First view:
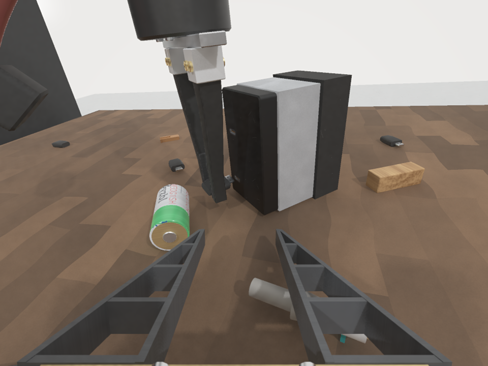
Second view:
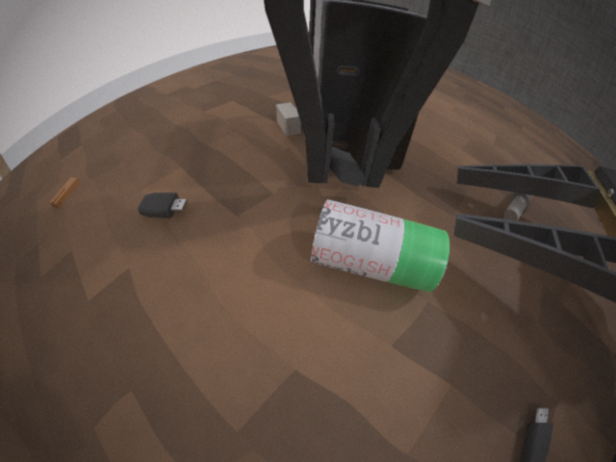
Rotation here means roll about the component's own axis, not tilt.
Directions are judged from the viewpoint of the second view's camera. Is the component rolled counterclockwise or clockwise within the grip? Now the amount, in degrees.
Clockwise, 23°
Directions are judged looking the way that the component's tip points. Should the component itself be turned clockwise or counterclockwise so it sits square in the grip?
Counterclockwise
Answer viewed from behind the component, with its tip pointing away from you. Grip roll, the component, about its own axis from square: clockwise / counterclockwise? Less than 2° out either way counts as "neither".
Clockwise
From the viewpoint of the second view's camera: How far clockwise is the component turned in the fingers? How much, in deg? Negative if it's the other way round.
23
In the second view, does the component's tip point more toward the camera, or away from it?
Away
